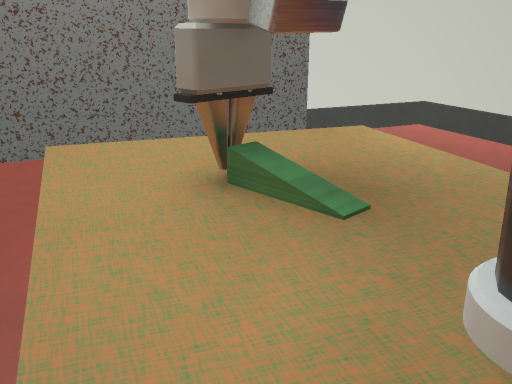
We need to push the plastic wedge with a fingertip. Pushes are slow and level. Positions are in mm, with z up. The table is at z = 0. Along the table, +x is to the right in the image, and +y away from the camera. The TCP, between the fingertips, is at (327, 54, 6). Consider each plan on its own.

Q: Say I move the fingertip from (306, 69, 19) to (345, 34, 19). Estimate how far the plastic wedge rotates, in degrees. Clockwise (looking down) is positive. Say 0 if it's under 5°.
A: 0

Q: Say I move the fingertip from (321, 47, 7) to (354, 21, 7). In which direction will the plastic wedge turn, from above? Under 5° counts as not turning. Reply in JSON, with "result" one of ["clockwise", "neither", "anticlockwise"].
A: {"result": "neither"}

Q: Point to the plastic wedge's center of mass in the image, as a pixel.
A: (278, 177)
